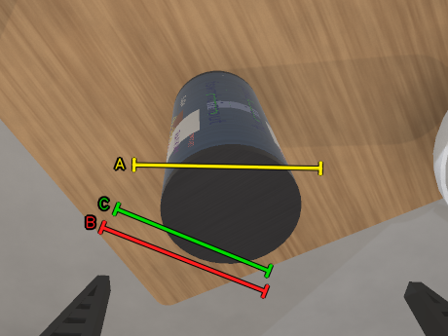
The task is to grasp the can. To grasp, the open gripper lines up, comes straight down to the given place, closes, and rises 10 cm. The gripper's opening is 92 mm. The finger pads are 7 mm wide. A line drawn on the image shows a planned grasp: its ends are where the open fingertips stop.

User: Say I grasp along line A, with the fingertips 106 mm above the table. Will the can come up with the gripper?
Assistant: Yes.
